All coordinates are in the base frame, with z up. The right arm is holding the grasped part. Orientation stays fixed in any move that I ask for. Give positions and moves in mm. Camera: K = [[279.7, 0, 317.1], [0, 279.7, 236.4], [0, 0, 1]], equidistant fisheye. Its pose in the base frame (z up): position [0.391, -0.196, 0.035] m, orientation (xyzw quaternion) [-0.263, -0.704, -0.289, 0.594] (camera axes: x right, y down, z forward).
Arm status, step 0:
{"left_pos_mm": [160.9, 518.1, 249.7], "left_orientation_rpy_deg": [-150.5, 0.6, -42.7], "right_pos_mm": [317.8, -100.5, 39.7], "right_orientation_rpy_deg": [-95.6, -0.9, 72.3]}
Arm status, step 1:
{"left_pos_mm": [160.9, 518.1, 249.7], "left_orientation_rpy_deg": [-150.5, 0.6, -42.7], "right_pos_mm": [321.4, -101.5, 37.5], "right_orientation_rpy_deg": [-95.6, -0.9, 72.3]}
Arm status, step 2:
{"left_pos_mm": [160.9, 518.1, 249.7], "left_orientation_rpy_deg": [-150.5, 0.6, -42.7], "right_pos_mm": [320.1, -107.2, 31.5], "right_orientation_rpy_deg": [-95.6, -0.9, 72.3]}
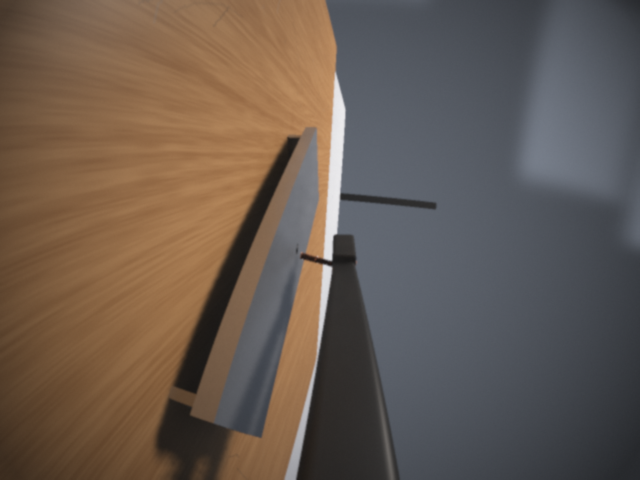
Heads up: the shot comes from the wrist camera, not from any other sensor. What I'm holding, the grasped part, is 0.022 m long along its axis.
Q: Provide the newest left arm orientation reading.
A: [-150.5, 0.6, -42.7]
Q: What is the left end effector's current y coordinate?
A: 518.1
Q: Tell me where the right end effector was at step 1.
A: [321.4, -101.5, 37.5]
